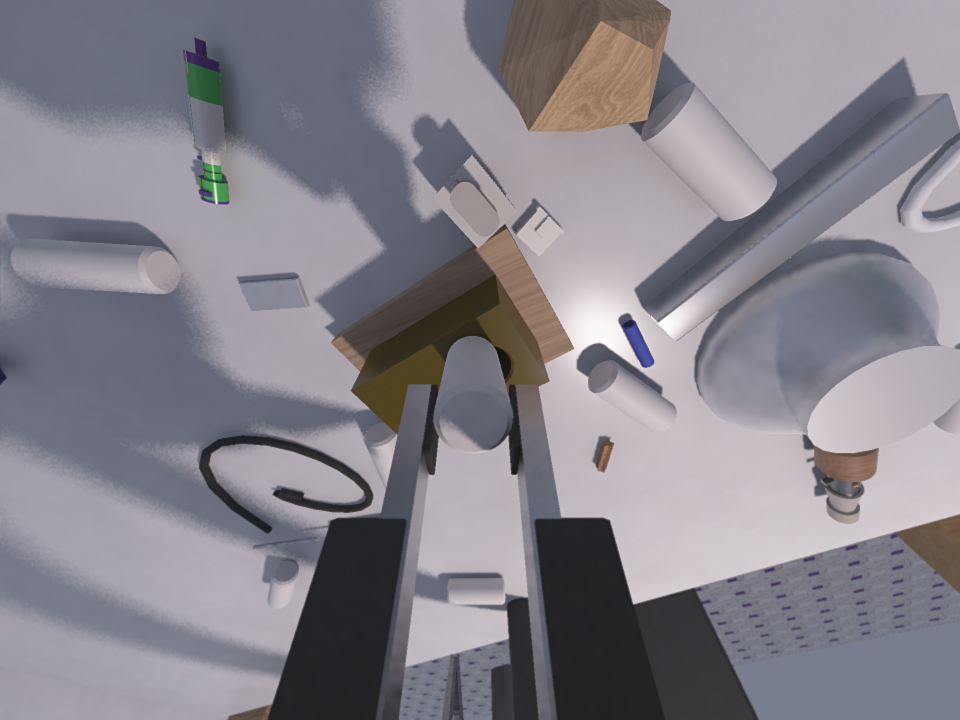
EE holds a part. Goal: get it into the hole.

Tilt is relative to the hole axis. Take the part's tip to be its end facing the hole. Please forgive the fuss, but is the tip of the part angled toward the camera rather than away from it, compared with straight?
No
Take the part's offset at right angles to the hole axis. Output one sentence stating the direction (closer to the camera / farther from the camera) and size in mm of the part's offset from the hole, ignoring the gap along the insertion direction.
The part is 7 mm closer to the camera.
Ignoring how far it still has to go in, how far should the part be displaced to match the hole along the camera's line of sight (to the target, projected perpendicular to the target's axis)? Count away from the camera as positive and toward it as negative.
+7 mm
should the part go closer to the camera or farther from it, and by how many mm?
farther from the camera, 7 mm
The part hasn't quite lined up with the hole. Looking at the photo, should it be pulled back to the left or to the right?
It should be pulled back to the right.
